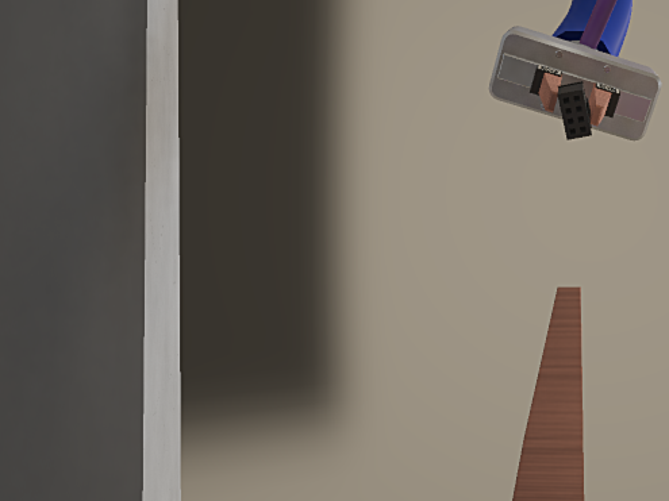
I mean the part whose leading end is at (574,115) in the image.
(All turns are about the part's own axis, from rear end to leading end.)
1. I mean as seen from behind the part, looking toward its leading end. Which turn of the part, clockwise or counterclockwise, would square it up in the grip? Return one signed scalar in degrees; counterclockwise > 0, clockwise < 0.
28

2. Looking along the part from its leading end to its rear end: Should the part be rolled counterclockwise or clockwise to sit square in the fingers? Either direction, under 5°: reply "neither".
Clockwise
